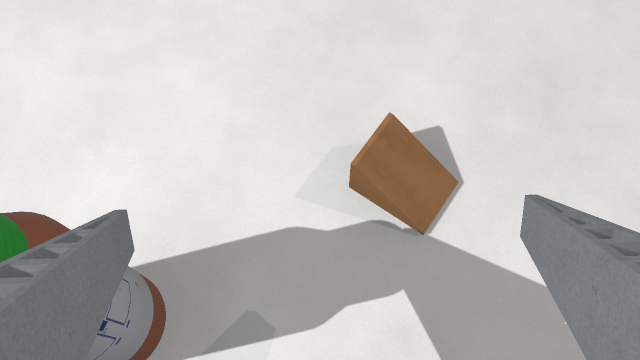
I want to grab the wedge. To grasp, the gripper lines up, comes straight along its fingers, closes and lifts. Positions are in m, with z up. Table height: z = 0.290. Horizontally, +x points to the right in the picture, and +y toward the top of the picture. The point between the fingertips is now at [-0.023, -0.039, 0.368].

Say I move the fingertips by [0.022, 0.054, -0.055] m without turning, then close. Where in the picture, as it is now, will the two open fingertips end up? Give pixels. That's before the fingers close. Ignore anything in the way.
[260, 134] and [512, 125]

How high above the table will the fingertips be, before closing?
0.023 m

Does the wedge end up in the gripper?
No.

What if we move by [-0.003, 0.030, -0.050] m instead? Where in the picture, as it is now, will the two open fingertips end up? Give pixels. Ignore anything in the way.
[185, 190] and [455, 180]

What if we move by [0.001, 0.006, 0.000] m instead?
[136, 206] and [521, 192]
